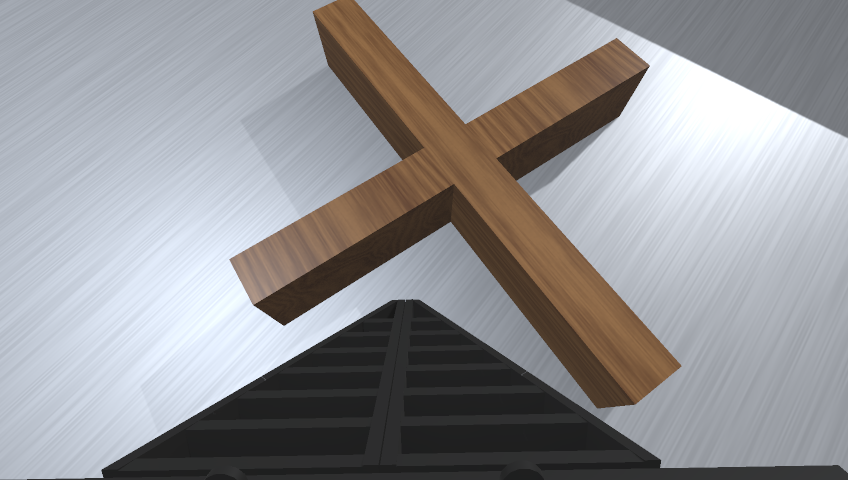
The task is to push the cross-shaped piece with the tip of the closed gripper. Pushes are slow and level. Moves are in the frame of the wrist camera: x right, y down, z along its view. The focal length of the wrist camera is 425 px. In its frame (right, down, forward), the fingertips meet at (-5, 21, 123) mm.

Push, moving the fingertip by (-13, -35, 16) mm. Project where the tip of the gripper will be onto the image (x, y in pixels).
(368, 196)

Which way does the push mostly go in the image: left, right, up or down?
up

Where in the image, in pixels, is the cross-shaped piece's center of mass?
(457, 175)

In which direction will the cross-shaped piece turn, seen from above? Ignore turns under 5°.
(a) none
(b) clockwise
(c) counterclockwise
b
